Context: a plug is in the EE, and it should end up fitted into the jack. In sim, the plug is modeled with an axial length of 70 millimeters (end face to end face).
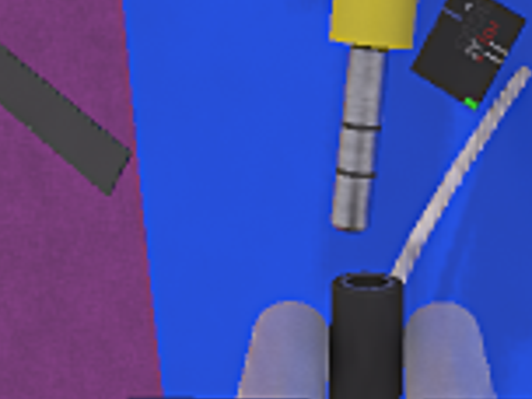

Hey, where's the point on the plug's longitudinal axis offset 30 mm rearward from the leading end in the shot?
(370, 43)
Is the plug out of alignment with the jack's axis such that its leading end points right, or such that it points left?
Left
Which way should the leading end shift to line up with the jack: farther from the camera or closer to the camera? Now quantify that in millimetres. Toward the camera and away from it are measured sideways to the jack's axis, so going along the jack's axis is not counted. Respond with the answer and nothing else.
Closer, 0.3 mm
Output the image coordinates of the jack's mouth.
(367, 282)
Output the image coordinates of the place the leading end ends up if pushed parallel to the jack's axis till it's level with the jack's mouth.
(349, 281)
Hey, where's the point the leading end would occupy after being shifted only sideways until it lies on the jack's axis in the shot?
(368, 230)
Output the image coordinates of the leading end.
(349, 229)
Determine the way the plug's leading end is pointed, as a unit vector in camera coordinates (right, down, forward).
[-0.10, 0.94, 0.33]
